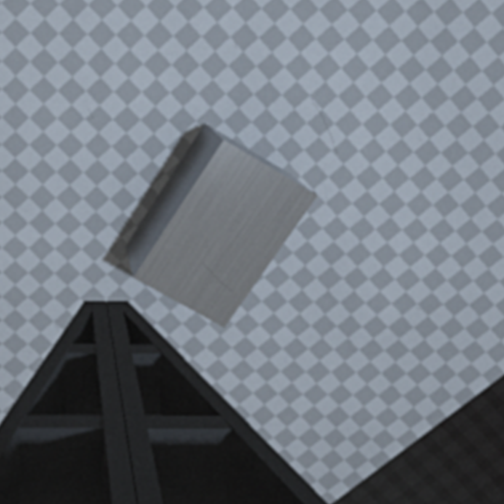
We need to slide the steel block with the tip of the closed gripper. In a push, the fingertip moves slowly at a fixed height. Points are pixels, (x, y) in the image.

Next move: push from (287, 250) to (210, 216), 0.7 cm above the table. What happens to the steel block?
It slides along with almost no turn.
